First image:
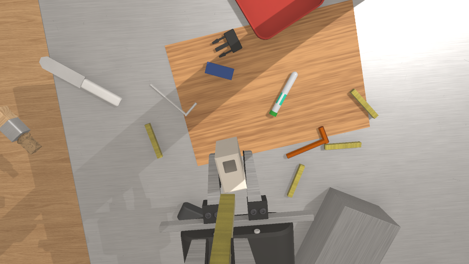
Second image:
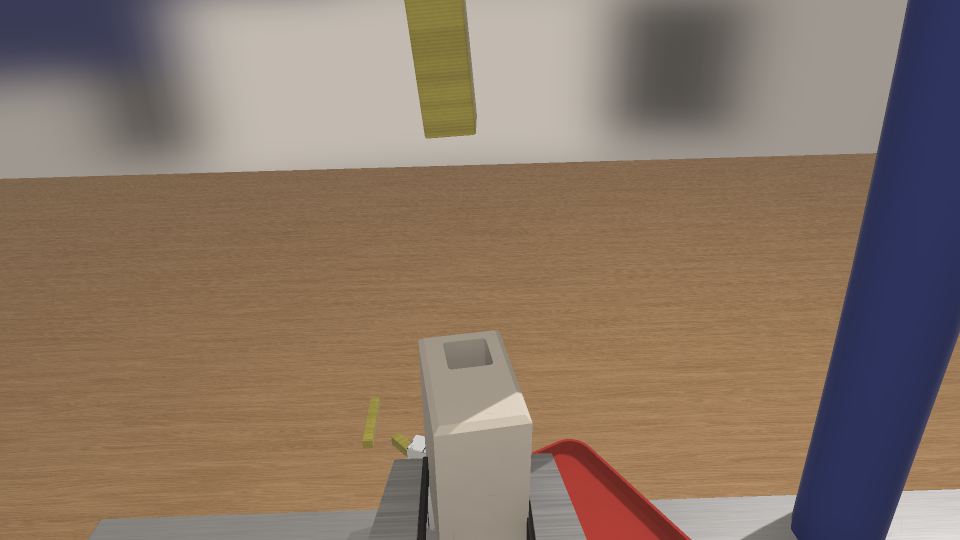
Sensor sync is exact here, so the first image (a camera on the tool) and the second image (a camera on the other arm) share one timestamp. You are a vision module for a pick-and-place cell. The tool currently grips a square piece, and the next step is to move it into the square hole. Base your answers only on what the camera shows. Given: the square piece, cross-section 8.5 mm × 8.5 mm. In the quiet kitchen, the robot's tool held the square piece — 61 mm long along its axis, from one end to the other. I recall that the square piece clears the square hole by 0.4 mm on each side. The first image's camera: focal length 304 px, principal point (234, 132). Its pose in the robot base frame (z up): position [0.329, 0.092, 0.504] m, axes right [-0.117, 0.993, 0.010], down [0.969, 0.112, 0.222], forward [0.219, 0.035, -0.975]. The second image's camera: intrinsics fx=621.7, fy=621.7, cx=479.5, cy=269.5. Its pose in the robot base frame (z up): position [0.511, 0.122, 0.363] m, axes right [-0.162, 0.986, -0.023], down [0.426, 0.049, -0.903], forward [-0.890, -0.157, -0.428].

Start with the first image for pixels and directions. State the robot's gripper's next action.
Tilt the square piece's tail end 4.6° right and 6.0° to the near side, pivoting on its tip. Roll it 11.7° counterclockwise, as seen from its tail end. Shift the square piece 1.8 mm right. Then guide it straight in.

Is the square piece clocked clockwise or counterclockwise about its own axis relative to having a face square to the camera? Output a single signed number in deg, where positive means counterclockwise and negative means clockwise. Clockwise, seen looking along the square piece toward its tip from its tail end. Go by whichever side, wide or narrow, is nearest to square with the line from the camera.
7.3

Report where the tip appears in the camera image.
(227, 199)

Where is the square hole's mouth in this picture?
(229, 166)

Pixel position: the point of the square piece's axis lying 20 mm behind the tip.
(225, 222)

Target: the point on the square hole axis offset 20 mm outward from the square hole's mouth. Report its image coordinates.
(230, 178)

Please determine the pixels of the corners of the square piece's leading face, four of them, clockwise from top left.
(220, 193), (234, 193), (235, 205), (220, 205)

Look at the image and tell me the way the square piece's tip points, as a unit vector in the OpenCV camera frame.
[0.05, -0.39, 0.92]

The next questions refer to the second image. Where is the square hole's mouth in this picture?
(467, 353)

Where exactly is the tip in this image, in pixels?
(451, 127)

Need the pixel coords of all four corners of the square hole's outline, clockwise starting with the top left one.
(442, 342), (485, 338), (493, 364), (448, 369)

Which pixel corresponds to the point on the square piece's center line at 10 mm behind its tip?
(444, 68)

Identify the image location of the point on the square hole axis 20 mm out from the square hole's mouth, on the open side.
(465, 269)

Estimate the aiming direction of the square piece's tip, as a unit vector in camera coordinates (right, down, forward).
[0.09, 0.81, 0.58]

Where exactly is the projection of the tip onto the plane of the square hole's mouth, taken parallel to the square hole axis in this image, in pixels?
(458, 354)

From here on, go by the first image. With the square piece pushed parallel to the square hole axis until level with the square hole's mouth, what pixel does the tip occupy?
(227, 166)
